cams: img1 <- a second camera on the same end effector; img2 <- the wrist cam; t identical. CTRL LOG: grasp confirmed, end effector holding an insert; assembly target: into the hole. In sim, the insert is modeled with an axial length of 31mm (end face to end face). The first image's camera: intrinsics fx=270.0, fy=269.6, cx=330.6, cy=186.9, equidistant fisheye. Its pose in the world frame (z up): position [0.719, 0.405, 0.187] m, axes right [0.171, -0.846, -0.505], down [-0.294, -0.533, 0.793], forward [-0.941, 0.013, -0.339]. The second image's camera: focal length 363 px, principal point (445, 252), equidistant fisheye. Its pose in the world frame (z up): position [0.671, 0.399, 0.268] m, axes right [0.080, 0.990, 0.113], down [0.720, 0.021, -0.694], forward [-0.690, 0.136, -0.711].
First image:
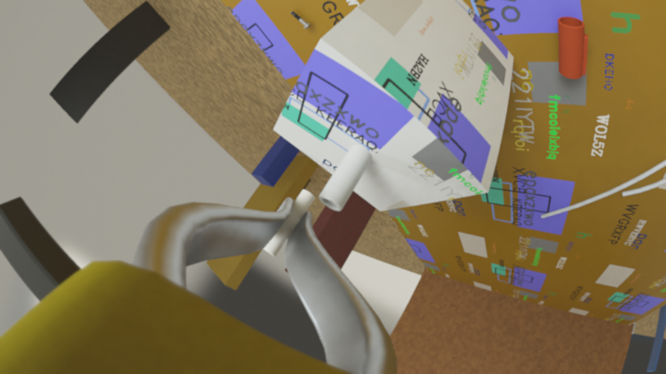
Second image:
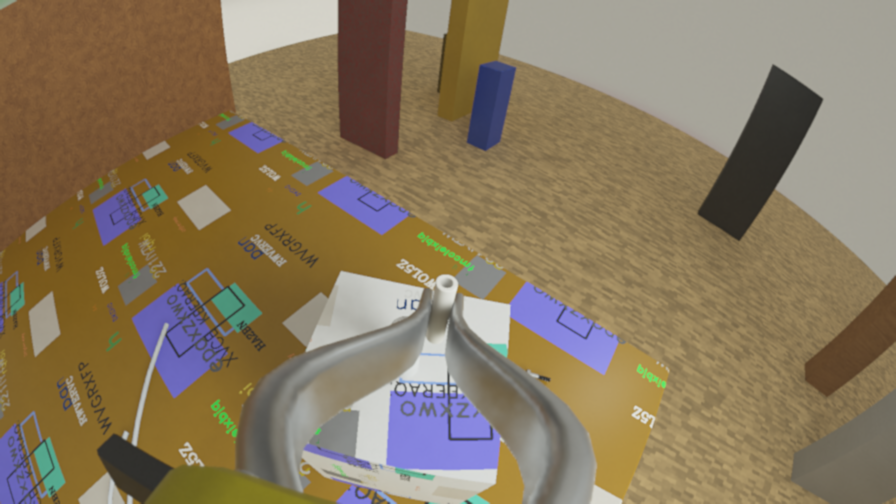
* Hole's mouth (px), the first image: (329, 203)
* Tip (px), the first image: (308, 194)
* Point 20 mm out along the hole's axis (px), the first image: (307, 239)
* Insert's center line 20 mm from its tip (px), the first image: (283, 230)
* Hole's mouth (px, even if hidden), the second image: (406, 328)
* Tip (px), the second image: (435, 336)
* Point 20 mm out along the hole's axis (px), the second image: (408, 297)
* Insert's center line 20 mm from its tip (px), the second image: (441, 304)
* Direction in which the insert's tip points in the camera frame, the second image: [-0.13, 0.69, 0.71]
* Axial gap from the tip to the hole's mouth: 3 mm
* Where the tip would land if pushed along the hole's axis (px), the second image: (434, 340)
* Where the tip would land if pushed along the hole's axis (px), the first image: (312, 189)

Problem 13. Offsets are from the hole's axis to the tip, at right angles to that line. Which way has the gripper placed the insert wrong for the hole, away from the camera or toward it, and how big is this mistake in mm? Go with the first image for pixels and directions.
Toward the camera, 5 mm.

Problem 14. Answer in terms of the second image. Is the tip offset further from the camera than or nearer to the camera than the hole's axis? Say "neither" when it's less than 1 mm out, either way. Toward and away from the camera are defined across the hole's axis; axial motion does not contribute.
Nearer

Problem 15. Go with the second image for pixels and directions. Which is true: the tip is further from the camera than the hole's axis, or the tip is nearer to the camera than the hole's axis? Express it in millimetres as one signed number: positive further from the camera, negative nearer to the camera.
-4
